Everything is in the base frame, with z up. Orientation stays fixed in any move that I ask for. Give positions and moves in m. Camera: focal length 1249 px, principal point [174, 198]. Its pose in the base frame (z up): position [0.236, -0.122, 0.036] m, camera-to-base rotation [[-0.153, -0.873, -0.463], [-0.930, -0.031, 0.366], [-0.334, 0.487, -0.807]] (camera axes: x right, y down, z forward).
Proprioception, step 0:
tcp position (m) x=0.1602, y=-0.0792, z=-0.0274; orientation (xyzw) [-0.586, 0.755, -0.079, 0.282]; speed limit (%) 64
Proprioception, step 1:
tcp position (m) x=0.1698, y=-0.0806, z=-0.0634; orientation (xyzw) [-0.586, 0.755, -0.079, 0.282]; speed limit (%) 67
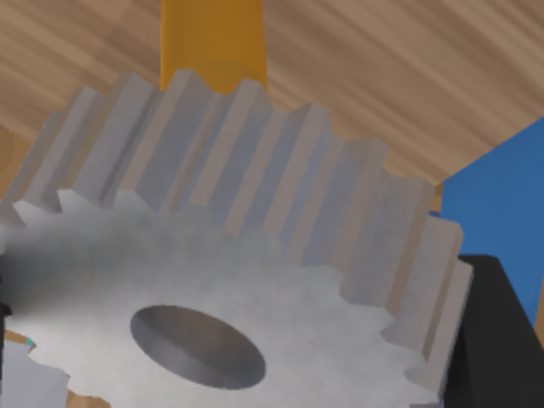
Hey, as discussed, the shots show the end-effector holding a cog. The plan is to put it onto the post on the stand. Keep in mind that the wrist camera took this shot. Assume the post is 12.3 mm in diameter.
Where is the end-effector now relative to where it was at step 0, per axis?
x=0.0096, y=-0.0014, z=-0.0360
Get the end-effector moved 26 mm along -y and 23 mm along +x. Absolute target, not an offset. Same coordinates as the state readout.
x=0.1928, y=-0.1066, z=-0.0634
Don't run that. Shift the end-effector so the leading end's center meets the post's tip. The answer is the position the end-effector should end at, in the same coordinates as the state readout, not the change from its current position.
x=0.1761, y=-0.0722, z=-0.0821
